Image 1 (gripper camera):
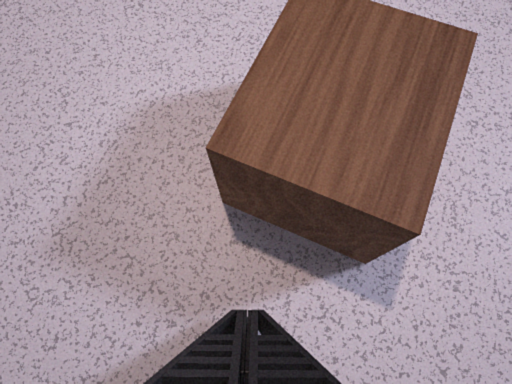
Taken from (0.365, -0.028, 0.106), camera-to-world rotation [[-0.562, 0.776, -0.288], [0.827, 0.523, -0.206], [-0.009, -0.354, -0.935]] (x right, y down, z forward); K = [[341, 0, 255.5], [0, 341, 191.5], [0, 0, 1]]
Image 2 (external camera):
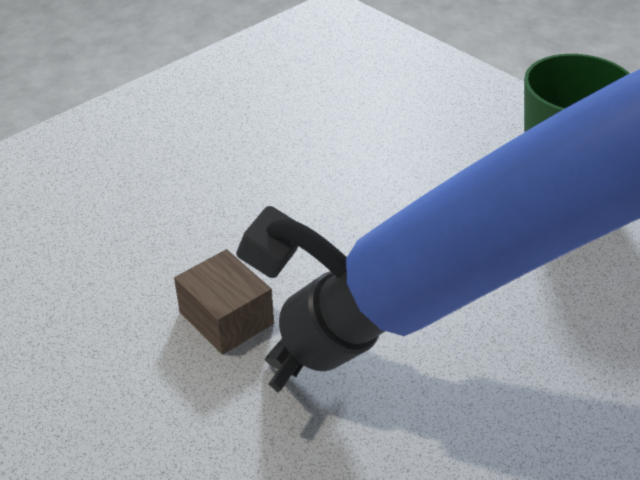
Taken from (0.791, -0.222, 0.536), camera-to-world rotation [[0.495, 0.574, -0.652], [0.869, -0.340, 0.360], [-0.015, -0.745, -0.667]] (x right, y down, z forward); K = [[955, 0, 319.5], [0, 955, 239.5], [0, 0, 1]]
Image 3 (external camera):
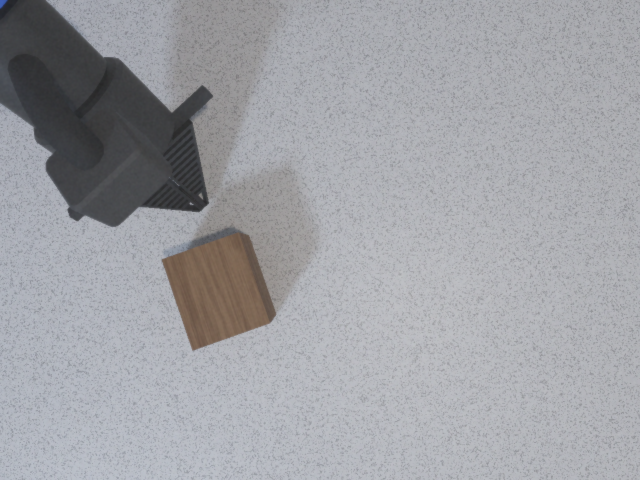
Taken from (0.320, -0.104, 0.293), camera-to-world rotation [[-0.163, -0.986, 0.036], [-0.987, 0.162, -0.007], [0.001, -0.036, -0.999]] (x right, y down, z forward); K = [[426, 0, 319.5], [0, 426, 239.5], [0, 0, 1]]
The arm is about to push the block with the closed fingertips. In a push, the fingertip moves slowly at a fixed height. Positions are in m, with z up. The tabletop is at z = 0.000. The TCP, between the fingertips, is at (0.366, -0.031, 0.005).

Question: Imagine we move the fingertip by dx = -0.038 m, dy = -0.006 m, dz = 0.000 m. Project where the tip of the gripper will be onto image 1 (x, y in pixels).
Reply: (301, 199)

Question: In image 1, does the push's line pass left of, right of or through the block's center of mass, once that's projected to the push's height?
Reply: Through it

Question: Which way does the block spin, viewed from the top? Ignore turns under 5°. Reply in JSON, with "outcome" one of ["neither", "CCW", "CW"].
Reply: {"outcome": "neither"}

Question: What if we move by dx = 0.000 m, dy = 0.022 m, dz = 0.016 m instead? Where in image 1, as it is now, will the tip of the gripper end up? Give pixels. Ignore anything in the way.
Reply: (328, 379)
